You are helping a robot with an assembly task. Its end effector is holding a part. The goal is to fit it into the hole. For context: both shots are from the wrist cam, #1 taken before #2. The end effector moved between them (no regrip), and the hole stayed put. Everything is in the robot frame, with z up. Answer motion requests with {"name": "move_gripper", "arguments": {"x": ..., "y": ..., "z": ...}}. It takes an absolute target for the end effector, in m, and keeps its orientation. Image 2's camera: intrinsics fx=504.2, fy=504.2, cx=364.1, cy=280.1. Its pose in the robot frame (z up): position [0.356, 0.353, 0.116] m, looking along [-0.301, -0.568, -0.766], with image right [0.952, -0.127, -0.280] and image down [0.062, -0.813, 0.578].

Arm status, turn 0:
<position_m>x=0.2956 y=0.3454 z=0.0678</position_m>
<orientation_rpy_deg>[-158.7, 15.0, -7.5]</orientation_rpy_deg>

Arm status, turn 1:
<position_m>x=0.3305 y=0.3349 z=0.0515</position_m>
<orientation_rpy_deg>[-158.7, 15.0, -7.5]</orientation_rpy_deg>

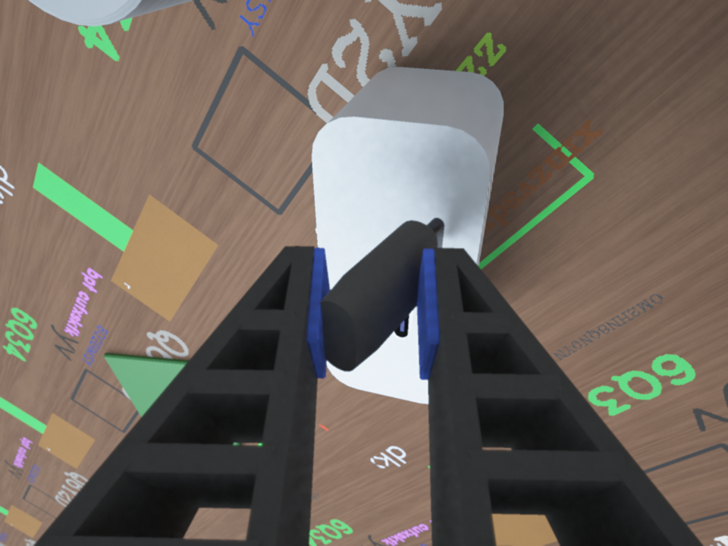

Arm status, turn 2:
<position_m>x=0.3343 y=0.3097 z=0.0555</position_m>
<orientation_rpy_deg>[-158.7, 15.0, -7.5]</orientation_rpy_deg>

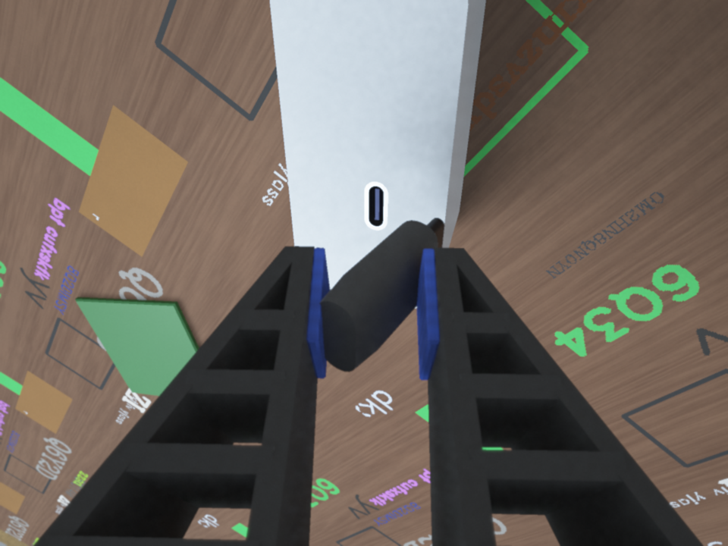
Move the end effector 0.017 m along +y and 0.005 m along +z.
{"name": "move_gripper", "arguments": {"x": 0.3343, "y": 0.3267, "z": 0.0605}}
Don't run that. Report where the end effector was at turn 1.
x=0.3305 y=0.3349 z=0.0515
